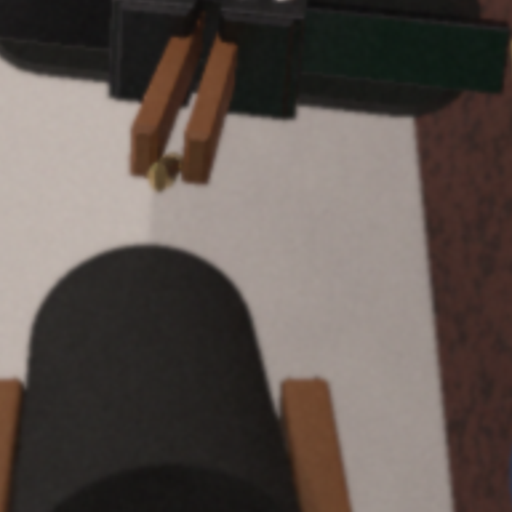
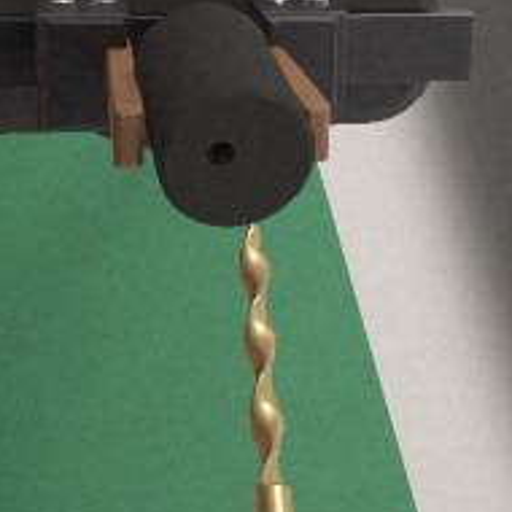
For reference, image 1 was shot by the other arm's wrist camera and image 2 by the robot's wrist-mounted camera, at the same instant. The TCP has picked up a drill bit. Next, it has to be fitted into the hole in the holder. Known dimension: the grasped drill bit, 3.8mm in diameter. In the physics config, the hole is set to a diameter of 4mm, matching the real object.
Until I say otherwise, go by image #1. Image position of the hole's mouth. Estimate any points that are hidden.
[168, 330]

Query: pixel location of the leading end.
[160, 177]

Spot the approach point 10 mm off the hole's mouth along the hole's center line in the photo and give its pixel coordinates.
[162, 279]

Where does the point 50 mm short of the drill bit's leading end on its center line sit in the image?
[172, 163]

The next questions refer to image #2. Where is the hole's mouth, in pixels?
[220, 154]

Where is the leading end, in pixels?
[252, 233]

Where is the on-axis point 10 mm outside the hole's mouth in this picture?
[233, 190]

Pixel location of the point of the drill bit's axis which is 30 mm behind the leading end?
[271, 477]

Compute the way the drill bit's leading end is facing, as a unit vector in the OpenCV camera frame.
[-0.09, -0.73, 0.67]

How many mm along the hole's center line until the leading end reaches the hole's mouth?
27 mm

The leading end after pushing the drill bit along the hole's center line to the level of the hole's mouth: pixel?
[215, 129]

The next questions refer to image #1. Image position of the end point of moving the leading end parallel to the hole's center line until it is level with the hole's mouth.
[177, 293]

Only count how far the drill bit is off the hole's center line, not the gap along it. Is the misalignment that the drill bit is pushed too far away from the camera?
No

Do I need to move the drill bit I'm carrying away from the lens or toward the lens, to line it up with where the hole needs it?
I need to move it away from the lens.

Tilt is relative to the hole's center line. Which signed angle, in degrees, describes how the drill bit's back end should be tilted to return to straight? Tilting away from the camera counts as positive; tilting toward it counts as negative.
-24°

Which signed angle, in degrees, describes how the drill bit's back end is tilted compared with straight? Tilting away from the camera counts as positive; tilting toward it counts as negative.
+24°

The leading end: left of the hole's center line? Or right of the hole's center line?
right

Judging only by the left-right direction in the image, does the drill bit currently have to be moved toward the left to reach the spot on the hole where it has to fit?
Yes

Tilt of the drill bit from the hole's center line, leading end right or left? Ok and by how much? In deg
left, 3 degrees

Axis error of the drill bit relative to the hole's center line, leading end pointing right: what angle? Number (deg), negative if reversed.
-3
